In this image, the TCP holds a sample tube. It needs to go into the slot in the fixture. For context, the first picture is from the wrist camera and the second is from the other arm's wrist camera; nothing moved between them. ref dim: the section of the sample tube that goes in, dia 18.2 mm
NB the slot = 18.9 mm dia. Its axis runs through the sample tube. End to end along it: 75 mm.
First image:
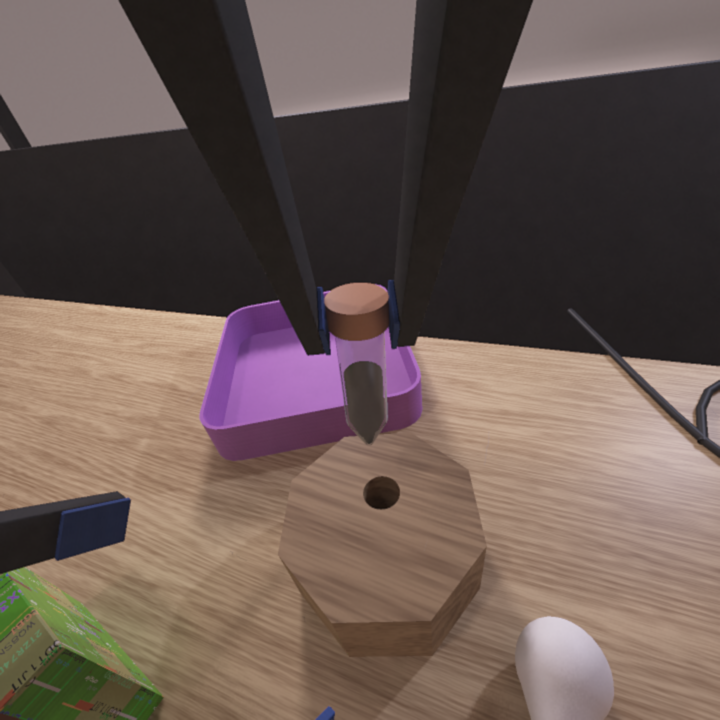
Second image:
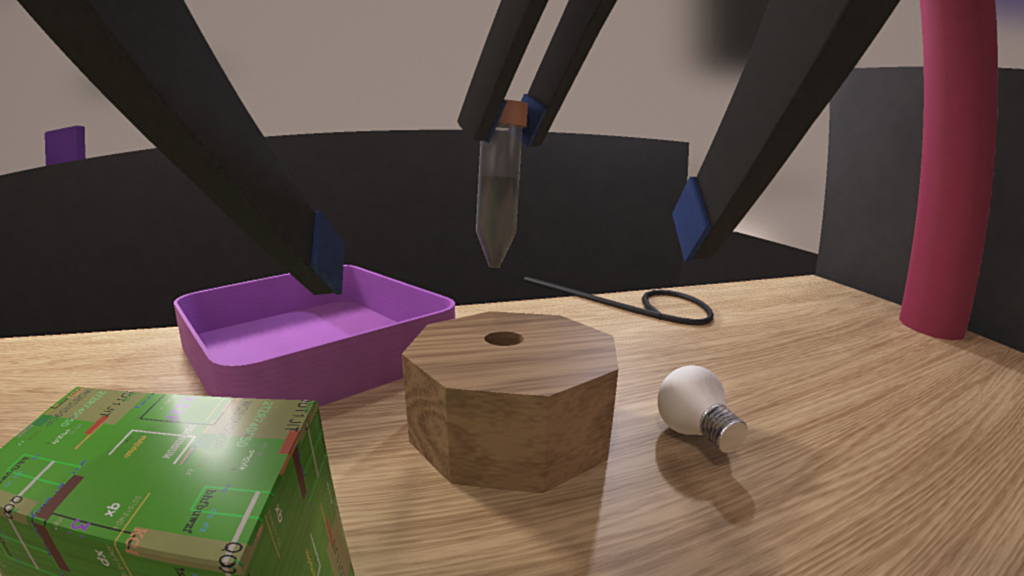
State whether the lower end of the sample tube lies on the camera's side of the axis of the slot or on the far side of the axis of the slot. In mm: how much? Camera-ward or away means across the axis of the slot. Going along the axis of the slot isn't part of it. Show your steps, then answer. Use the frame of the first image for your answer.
The first image: bottom at (369, 441), slot at (381, 492)
The second image: bottom at (494, 267), slot at (504, 338)
Let g be the gap along the axis, d the offset away from the first image's camera, and s the offset to the right in the first image
s ≈ -1.6 mm
In the first image it looks 22.7 mm out along the axis: 0.54 g + 0.84 d + 0.01 s = 22.7
In the second image it looks 32.6 mm out along the axis: 0.93 g + 0.26 d + 0.26 s = 32.6
Solving: g = 34.1 mm, d = 5.1 mm
Answer: Far side, 5.1 mm
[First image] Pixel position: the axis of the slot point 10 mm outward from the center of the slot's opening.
(379, 480)
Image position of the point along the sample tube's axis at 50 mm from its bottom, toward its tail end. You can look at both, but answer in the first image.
(361, 355)
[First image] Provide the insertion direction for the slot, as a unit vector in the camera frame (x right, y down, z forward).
[0.13, 0.78, 0.62]
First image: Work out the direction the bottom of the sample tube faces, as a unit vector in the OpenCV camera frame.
[0.07, 0.79, 0.61]
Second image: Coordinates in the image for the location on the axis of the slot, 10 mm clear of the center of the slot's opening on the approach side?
(504, 318)
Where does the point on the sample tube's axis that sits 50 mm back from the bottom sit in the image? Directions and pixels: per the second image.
(500, 157)
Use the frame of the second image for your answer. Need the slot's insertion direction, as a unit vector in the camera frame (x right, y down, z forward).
[-0.01, 0.96, 0.27]
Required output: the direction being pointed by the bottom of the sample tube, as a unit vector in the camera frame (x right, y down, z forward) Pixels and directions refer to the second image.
[-0.06, 0.97, 0.23]
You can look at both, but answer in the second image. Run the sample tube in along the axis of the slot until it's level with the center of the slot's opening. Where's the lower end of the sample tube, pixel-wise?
(493, 336)
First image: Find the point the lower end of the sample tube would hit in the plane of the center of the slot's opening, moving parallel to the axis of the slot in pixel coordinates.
(376, 483)
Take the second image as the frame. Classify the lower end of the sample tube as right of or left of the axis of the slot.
Left
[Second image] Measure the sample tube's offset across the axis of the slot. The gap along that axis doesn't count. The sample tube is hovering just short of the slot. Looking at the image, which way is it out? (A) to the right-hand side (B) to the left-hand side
B
